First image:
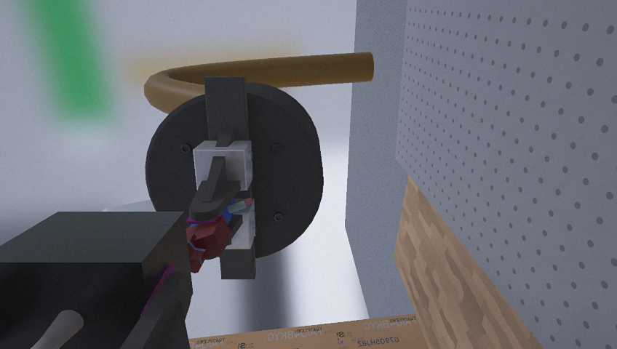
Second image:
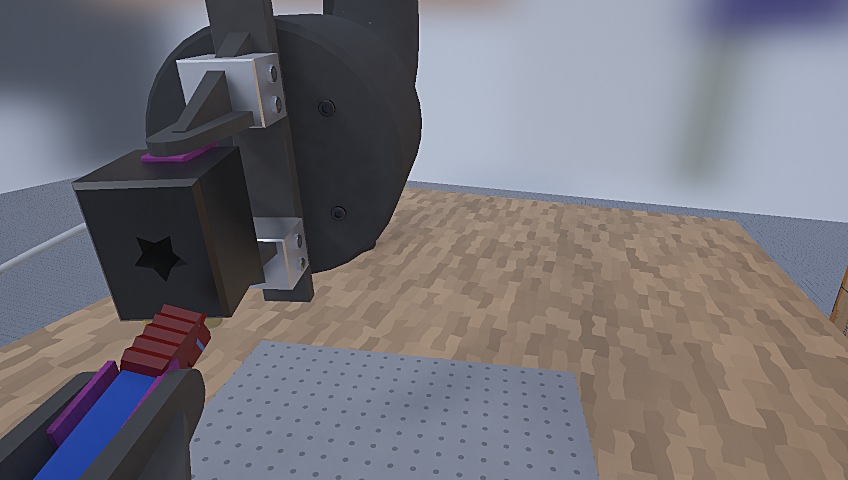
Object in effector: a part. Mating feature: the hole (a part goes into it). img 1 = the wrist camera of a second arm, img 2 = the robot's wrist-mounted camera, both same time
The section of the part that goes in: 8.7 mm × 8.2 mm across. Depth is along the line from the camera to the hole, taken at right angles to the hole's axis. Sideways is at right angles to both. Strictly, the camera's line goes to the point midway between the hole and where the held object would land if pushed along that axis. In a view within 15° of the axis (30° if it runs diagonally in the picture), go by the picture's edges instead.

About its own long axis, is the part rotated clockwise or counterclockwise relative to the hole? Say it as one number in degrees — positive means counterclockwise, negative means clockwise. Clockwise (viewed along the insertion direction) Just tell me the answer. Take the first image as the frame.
-21

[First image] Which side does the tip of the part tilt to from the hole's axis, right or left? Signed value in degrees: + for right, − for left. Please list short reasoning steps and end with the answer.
Tip at (185, 264)
20 mm back along its center line: (205, 232)
If it were straight, that would be at (205, 232)
The difference has a component of 0.4 px left
At about 2.99 px/mm, that's 0.4 / 2.99 = 0.1 mm
Its back end leans asin(0.1 / 20) = 0° that way
Answer: 0

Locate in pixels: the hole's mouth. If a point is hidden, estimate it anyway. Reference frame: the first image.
(130, 255)

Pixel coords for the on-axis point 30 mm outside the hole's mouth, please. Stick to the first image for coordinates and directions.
(172, 210)

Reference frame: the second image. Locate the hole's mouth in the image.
(159, 257)

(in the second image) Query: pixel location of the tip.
(193, 322)

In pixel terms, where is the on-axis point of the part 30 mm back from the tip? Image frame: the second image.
(105, 444)

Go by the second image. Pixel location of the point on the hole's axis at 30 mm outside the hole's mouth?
(61, 353)

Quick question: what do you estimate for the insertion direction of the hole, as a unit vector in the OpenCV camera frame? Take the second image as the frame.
[-0.02, -0.43, 0.90]

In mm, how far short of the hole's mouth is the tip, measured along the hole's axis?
6.1 mm

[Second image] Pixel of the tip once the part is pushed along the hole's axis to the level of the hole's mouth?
(205, 305)

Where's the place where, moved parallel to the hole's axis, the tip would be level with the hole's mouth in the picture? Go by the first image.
(178, 277)
